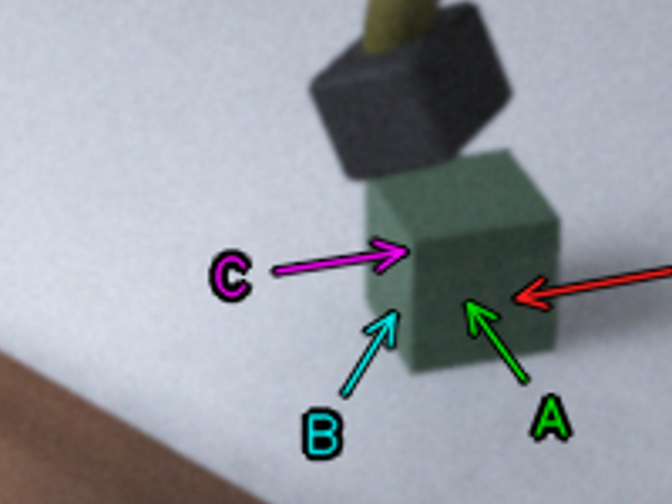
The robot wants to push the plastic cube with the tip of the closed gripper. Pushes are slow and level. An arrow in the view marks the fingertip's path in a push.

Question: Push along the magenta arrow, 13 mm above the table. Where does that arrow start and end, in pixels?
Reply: From (276, 271) to (402, 251)

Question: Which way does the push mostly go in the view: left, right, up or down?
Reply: right

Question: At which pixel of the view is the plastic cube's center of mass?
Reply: (460, 260)

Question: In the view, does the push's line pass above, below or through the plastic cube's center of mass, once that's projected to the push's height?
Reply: Above it

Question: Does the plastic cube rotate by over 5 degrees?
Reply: Yes
